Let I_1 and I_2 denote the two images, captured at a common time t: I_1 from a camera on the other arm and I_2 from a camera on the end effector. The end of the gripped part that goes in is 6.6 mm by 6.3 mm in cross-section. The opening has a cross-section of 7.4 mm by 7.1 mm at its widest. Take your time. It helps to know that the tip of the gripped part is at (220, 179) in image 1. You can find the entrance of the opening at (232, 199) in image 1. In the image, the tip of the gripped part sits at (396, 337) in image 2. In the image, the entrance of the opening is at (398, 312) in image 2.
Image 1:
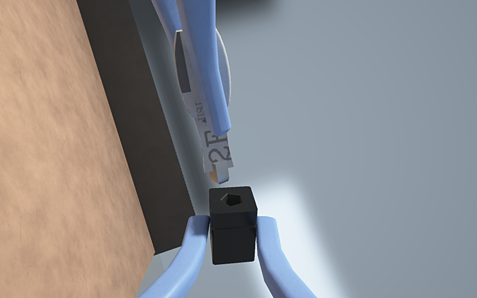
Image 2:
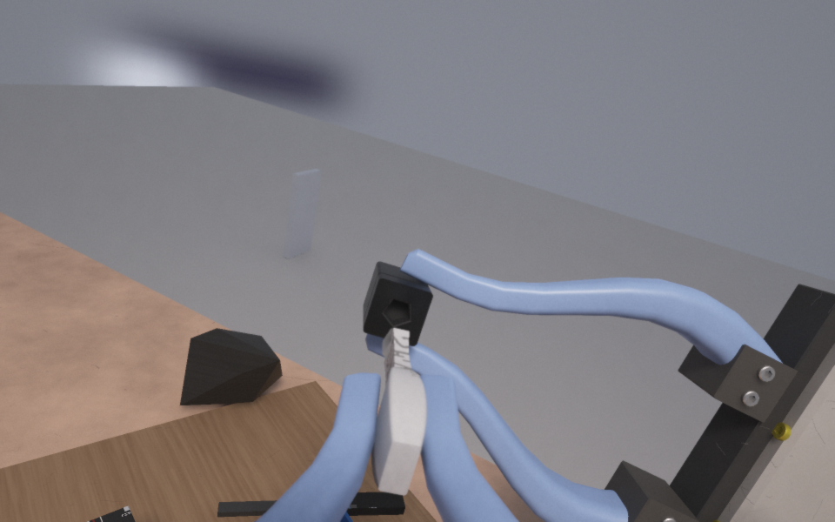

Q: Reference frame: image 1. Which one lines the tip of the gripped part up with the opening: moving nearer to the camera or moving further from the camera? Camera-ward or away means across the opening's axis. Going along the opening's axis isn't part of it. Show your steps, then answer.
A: Image 1: leading end at (220, 179), opening at (232, 199)
Image 2: leading end at (396, 337), opening at (398, 312)
Let g be the gap along the axis, d the offset away from image 1's camera, and s the offset to the right in image 1
s ≈ -4.1 mm
In image 1 it looks 6.4 mm out along the axis: 0.81 g + 0.58 d + 0.01 s = 6.4
In image 2 it looks -1.8 mm across the axis (right is positive): -0.81 d + 0.59 s = -1.8
Solving: g = 8.5 mm, d = -0.8 mm
Final answer: Further

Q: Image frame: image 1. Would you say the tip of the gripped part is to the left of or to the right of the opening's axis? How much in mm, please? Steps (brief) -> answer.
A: Leading end at (220, 179), opening at (232, 199)
Gap along the axis ≈ 8.4 mm
Pushed straight in, it lands at (220, 200)
Its miss has a component of 11.5 px to the left
Scale that way ≈ 2.84 px/mm
Offset = 11.5 / 2.84 = 4.0 mm
Final answer: Left, 4.0 mm

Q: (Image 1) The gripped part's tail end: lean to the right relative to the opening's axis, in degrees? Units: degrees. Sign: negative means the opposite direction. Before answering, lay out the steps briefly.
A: Leading end at (220, 179)
10 mm back along its center line: (216, 153)
If it were straight, that would be at (220, 153)
The difference has a component of 4.3 px to the left
At about 3.09 px/mm, that's 4.3 / 3.09 = 1.4 mm
Its tail end leans asin(1.4 / 10) = 8° that way, so its leading end points to the right
Final answer: -8

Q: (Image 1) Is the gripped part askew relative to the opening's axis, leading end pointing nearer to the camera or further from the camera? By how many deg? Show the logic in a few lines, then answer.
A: If it were straight, the gripped part would be seen about 58° from end-on
It's seen about 58° from end-on
Its tail end leans 58 - 58 = 0°
Final answer: 0°

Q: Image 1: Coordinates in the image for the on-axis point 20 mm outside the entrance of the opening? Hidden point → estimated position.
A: (233, 148)

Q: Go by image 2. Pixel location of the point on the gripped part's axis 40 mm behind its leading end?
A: (398, 438)

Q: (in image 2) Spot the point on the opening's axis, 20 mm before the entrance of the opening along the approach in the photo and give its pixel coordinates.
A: (403, 337)

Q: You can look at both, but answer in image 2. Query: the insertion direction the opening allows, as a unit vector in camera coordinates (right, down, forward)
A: [-0.08, -0.20, 0.98]

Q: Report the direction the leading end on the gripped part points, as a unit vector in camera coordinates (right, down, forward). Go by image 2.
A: [-0.03, -0.32, 0.95]

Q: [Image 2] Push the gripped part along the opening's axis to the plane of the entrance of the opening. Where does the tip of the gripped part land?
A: (394, 327)

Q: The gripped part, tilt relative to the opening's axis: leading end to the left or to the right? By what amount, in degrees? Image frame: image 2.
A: Right, 4°
